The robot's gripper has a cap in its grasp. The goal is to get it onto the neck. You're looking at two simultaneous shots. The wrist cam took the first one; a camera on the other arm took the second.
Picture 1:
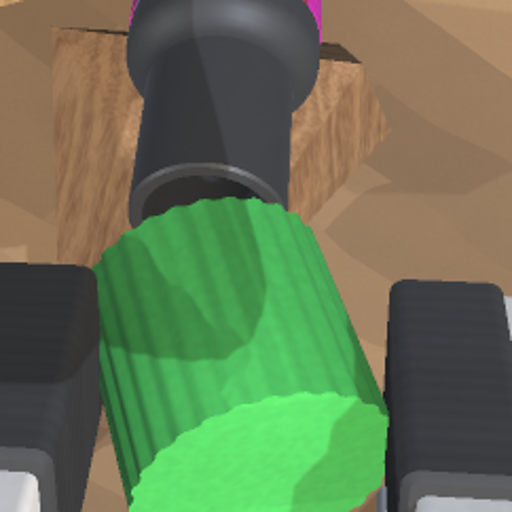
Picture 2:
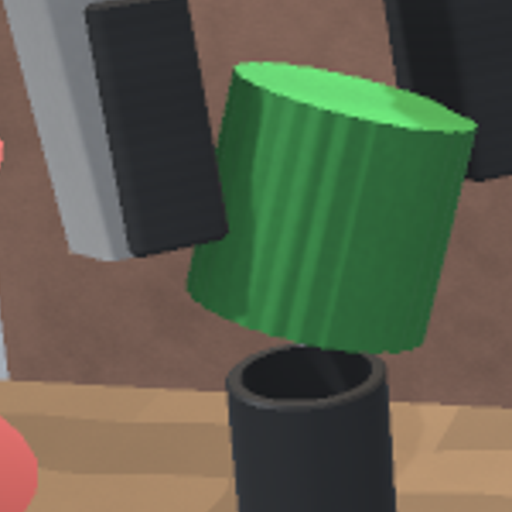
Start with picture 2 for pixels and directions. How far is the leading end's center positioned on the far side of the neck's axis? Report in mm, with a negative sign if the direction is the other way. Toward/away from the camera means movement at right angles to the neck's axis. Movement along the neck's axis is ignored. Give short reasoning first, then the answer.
Picture 2: leading end at (305, 312), neck at (306, 372)
Picture 1: leading end at (201, 283), neck at (206, 220)
Let g be the gap along the axis, d the offset away from picture 2's camera, and s the offset to the right in picture 2
s ≈ 0.4 mm
In picture 2 it looks 4.8 mm out along the axis: 0.91 g + 0.41 d = 4.8
In picture 1 it looks 5.0 mm out along the axis: 0.76 g - 0.62 d + 0.19 s = 5.0
Solving: g = 5.7 mm, d = -1.0 mm
Answer: -1.0

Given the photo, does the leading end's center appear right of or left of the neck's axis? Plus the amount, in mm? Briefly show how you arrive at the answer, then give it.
Leading end at (305, 312), neck at (306, 372)
Gap along the axis ≈ 5.7 mm
Pushed straight on, it lands at (311, 377)
Its miss has a component of 4.4 px right
Scale that way ≈ 12.34 px/mm
Offset = 4.4 / 12.34 = 0.4 mm
Answer: Right, 0.4 mm

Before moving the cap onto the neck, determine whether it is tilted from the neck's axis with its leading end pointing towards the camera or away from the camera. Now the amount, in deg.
Towards, 8°

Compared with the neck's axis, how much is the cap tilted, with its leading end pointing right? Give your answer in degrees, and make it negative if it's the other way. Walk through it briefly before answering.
Leading end at (305, 312)
10 mm back along its center line: (333, 193)
If it were straight, that would be at (296, 195)
The difference has a component of 37.6 px right
At about 12.71 px/mm, that's 37.6 / 12.71 = 3.0 mm
Its tail end leans asin(3.0 / 10) = 17° that way, so its leading end points left
Answer: -17

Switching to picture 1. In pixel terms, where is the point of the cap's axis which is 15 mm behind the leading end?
(254, 443)

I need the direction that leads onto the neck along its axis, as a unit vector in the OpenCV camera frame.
[0.10, -0.66, 0.74]

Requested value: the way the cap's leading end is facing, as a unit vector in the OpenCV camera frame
[-0.23, -0.63, 0.74]

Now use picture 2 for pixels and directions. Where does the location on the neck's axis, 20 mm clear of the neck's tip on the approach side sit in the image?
(287, 139)

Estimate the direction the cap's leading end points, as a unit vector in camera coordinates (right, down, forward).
[-0.25, 0.94, 0.22]

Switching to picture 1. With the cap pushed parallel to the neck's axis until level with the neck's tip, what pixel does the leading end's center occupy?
(206, 228)

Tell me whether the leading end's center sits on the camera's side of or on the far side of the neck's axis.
Far side
